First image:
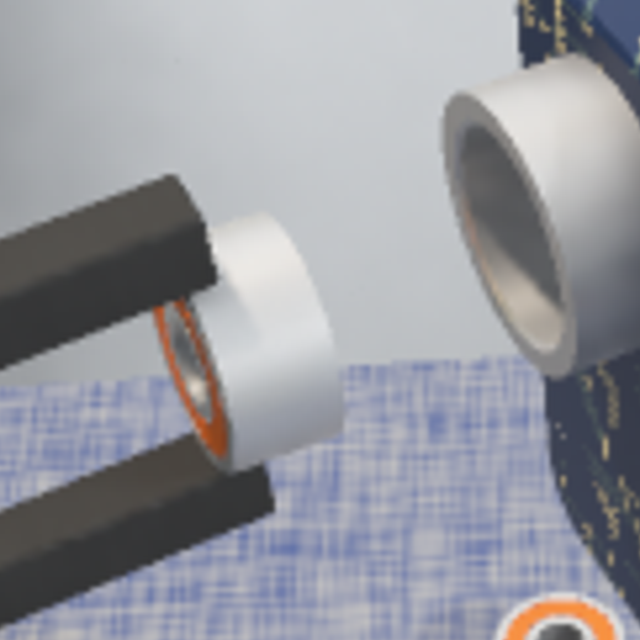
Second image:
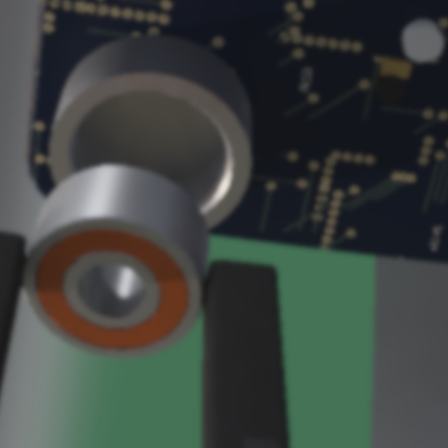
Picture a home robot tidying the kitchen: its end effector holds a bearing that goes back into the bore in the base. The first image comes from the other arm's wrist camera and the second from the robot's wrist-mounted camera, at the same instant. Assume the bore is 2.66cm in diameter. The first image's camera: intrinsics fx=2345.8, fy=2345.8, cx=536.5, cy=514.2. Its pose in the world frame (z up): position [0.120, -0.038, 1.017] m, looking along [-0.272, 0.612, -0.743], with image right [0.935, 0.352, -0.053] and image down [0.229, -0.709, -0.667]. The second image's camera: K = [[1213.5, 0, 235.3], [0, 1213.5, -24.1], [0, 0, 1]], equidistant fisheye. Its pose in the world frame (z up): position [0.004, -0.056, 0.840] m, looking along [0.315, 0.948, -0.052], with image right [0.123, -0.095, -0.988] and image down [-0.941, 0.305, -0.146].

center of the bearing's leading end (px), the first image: (297, 325)
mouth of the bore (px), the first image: (507, 237)
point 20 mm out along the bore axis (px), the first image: (347, 297)
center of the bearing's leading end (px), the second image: (124, 238)
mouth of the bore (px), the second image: (149, 161)
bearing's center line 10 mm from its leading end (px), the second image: (114, 279)
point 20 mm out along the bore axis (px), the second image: (139, 231)
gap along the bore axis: 27.3 mm
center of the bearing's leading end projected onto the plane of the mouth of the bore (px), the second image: (139, 141)
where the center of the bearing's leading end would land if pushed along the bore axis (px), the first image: (520, 241)
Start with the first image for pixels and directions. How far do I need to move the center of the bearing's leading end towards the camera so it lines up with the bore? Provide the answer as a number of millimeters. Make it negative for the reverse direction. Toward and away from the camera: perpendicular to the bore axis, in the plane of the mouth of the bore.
-4.3
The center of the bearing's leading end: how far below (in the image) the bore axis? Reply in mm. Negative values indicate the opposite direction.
1.0
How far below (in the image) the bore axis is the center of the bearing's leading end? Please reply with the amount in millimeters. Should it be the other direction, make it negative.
1.0
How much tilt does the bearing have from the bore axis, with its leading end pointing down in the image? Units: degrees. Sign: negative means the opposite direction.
2
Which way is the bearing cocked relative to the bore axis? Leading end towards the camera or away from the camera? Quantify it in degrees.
away, 2°
